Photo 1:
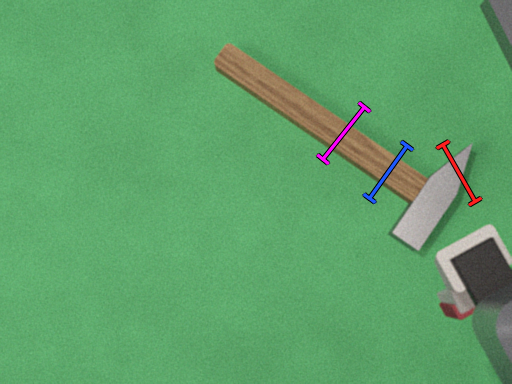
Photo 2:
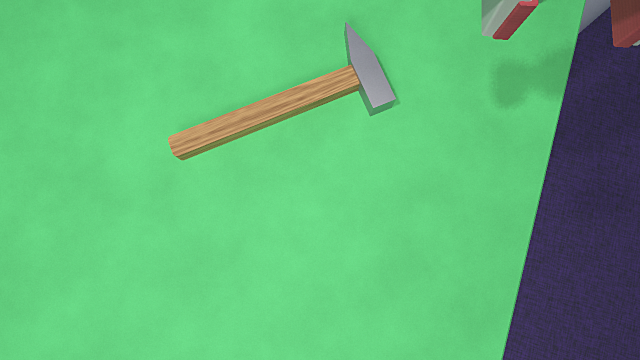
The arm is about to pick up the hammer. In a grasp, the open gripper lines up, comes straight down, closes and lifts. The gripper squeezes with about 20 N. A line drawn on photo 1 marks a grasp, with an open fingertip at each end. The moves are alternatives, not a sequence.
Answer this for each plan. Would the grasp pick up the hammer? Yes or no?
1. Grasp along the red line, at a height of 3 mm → Yes
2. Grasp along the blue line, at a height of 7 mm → Yes
